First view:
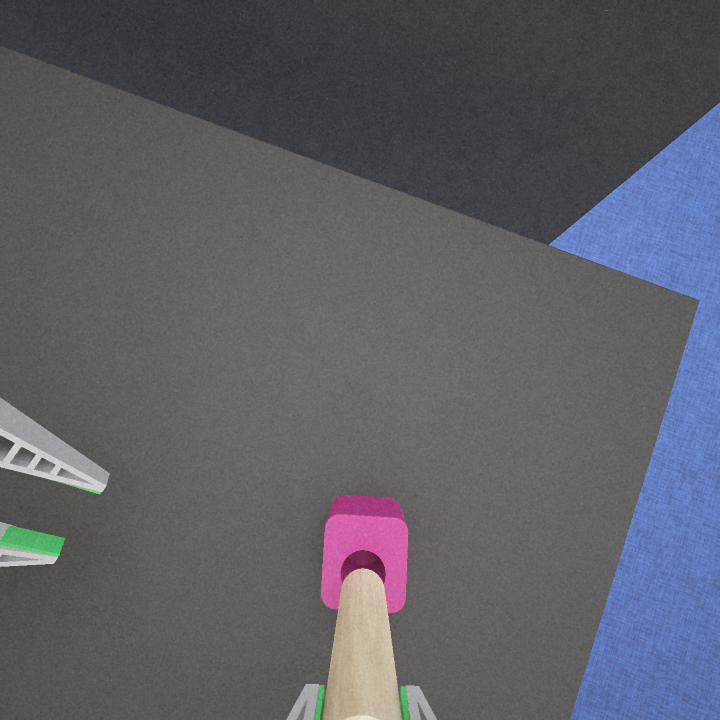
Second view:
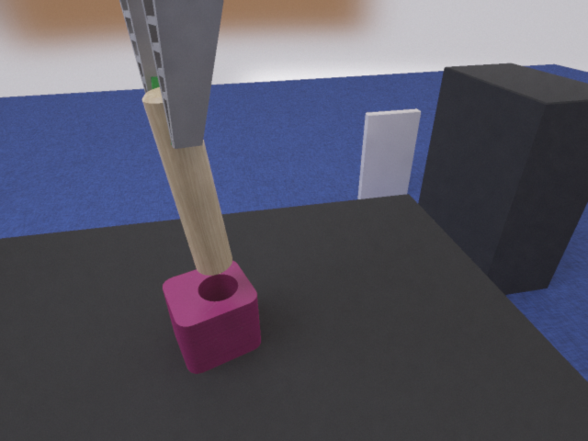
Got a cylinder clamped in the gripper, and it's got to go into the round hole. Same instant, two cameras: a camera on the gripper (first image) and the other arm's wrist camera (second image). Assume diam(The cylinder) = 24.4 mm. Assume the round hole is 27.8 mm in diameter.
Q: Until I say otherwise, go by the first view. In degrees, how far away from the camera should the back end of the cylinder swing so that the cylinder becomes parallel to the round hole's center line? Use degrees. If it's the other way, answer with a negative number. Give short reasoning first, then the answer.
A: If it were straight, the cylinder would be seen about 26° from end-on
It's seen about 21° from end-on
Its back end leans 26 - 21 = 5° nearer to the camera, so its tip points further from the camera
So: 5
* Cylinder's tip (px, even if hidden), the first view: [362, 591]
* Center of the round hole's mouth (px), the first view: [363, 573]
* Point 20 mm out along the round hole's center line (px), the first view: [363, 590]
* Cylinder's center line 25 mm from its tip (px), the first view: [362, 612]
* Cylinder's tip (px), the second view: [215, 264]
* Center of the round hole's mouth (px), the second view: [218, 287]
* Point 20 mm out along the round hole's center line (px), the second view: [214, 264]
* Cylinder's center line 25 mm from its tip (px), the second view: [206, 235]
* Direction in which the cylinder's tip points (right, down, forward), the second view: [0.10, 0.81, 0.58]
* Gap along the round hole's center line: 20.0 mm
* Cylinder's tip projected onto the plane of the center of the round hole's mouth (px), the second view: [218, 287]
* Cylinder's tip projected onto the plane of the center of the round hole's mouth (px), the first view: [363, 574]
